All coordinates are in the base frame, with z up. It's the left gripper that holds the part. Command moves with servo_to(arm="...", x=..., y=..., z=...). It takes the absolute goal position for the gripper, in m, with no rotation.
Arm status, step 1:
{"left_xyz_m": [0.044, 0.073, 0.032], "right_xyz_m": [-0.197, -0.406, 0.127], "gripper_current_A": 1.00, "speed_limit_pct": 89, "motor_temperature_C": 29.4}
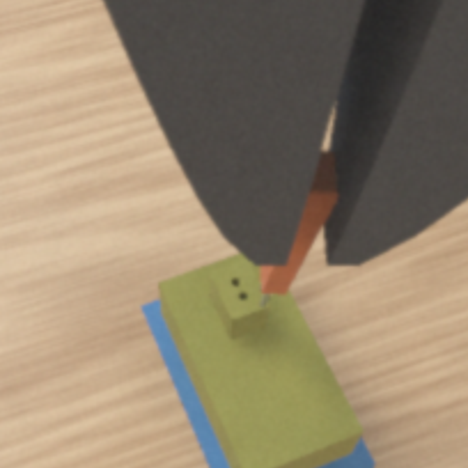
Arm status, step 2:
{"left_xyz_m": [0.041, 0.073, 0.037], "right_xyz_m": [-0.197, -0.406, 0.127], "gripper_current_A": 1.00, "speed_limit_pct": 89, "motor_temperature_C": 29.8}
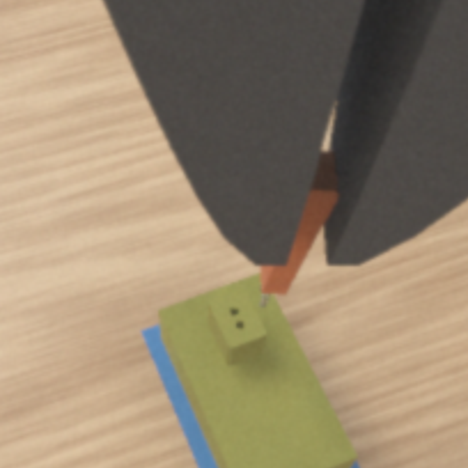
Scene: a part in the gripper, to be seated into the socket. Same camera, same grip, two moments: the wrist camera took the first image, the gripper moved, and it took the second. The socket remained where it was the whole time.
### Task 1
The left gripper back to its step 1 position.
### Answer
servo_to(arm="left", x=0.044, y=0.073, z=0.032)
